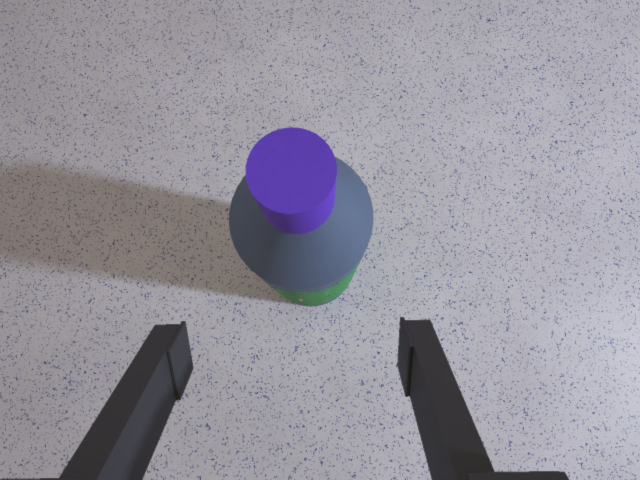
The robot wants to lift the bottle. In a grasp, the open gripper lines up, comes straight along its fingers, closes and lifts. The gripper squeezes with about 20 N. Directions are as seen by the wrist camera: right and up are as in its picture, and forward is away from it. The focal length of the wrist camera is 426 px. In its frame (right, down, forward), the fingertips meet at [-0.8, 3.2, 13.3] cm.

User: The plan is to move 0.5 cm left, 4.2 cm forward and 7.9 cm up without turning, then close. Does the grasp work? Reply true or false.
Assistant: true

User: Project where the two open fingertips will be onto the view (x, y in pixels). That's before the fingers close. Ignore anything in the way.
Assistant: [208, 126] and [366, 123]

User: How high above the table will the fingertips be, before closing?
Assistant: 14.1 cm

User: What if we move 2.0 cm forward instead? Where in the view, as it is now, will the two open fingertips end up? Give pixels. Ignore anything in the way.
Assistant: [207, 331] and [388, 327]

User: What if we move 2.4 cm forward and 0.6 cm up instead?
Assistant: [209, 312] and [386, 309]

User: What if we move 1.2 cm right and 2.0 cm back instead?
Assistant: [213, 363] and [457, 358]

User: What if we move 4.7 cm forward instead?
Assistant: [223, 317] and [377, 314]
